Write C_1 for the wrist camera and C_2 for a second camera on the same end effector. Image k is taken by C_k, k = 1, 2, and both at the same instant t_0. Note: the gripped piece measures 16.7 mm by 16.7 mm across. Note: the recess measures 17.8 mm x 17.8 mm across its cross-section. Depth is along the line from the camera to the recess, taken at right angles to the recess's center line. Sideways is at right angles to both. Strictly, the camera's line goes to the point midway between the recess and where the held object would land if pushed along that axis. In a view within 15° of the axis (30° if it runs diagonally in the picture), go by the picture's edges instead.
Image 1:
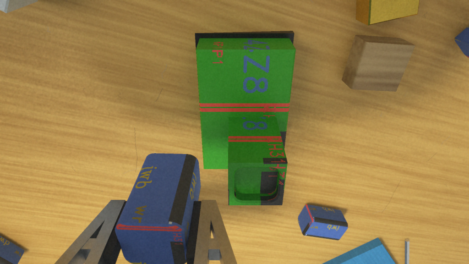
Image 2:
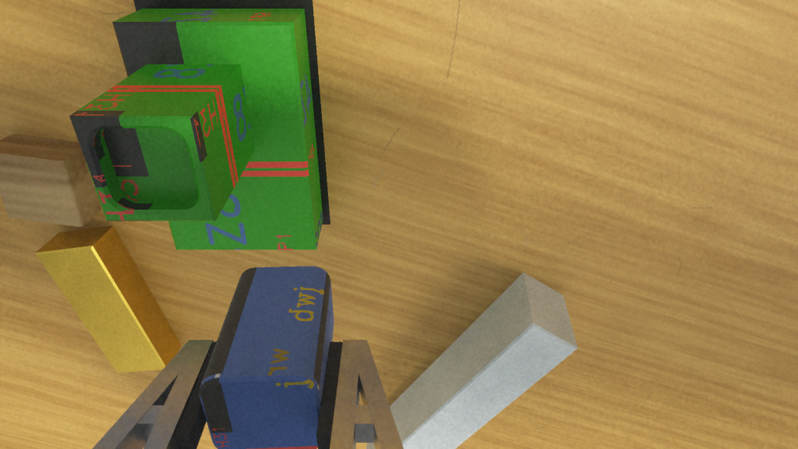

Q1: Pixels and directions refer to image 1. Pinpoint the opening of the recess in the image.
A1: [256, 185]
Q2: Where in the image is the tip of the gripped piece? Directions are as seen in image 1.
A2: [174, 173]
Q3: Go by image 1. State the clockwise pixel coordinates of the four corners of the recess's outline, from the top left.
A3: [234, 168], [280, 168], [277, 201], [234, 201]
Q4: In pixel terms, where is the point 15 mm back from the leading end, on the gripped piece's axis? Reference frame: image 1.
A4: [163, 209]
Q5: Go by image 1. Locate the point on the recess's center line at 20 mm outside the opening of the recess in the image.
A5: [260, 225]
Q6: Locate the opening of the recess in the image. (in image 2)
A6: [146, 172]
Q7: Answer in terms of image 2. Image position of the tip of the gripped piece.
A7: [288, 301]
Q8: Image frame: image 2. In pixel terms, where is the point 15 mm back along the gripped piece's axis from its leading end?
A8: [276, 358]
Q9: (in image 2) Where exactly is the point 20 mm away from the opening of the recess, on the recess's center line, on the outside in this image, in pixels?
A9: [96, 227]
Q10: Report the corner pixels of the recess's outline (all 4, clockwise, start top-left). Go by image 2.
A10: [85, 129], [181, 129], [200, 211], [114, 211]
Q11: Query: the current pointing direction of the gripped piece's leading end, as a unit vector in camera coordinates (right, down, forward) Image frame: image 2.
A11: [-0.04, -0.51, 0.86]
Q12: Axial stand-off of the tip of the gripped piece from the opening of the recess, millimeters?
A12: 15.5 mm
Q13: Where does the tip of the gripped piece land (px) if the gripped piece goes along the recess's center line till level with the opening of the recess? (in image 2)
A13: [301, 253]
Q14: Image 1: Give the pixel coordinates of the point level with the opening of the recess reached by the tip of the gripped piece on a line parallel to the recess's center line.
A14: [181, 145]
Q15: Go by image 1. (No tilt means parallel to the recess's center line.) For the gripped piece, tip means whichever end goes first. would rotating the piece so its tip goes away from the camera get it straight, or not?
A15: yes
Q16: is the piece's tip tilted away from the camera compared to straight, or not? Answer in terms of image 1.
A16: no
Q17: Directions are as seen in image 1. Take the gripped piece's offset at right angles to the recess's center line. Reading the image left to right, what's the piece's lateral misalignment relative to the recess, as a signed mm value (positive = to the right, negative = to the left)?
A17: -29.5 mm
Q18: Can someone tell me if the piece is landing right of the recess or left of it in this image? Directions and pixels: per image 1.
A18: It's landing left of it.
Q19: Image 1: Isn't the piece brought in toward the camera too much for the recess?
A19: Yes
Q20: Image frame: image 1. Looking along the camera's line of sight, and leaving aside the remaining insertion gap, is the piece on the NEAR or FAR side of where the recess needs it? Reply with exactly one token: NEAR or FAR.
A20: NEAR
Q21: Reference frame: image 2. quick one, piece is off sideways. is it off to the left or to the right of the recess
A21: to the right
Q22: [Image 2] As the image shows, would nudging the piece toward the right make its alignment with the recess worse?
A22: Yes
